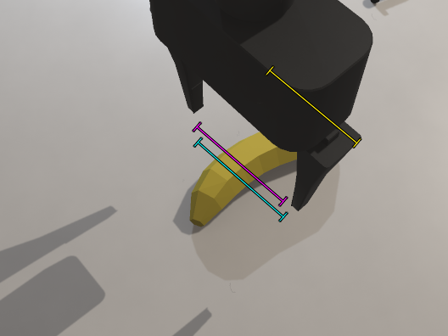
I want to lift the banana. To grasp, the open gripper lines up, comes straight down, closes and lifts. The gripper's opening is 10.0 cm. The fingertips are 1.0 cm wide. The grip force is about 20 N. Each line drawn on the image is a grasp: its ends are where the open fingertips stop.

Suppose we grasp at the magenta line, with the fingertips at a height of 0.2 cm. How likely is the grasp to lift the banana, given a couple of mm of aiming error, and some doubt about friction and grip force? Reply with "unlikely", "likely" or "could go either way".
likely
